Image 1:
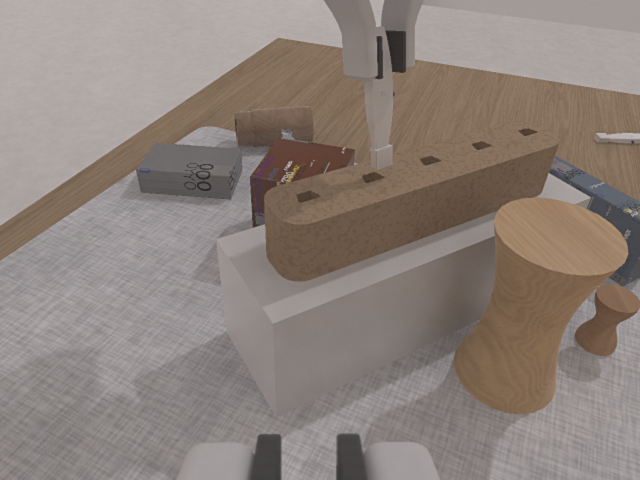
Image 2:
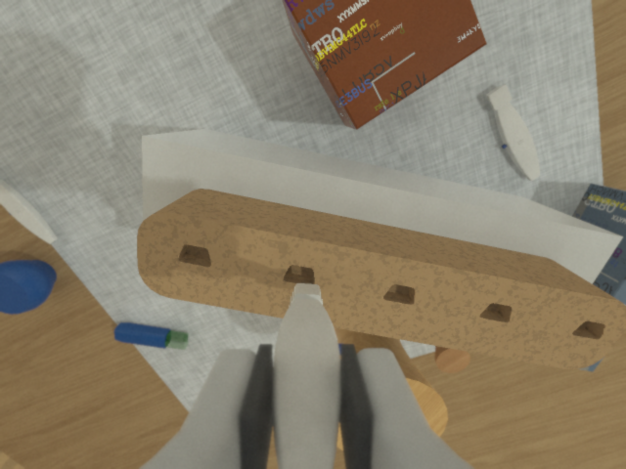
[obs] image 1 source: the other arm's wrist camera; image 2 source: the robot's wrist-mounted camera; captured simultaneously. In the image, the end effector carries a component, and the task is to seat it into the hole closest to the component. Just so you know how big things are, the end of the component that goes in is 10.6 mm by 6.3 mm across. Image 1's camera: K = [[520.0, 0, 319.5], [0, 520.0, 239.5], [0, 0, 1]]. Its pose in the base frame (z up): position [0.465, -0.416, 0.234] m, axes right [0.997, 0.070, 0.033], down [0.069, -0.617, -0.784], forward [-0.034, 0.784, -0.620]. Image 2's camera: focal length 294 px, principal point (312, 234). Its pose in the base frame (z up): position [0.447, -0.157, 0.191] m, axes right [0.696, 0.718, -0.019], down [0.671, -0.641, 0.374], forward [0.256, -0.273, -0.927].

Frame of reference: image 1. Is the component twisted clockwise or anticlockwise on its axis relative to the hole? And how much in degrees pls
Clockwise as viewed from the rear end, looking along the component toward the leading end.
Anticlockwise, 7°
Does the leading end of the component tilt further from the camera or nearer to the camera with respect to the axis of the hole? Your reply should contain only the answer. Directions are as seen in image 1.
Nearer
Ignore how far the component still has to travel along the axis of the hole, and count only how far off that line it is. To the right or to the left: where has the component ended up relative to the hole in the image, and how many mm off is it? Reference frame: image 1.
To the right, 3.6 mm
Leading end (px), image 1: (380, 165)
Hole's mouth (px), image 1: (371, 177)
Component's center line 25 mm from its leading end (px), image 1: (379, 113)
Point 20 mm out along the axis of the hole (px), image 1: (376, 139)
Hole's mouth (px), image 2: (300, 275)
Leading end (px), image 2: (306, 292)
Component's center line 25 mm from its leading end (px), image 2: (306, 330)
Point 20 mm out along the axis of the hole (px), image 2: (296, 311)
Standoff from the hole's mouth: 0.0065 m
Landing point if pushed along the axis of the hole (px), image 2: (307, 282)
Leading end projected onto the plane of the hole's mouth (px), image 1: (379, 177)
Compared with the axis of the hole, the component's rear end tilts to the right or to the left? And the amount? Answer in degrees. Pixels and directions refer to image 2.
Right, 1°
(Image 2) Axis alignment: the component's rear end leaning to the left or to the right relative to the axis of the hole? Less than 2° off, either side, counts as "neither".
neither
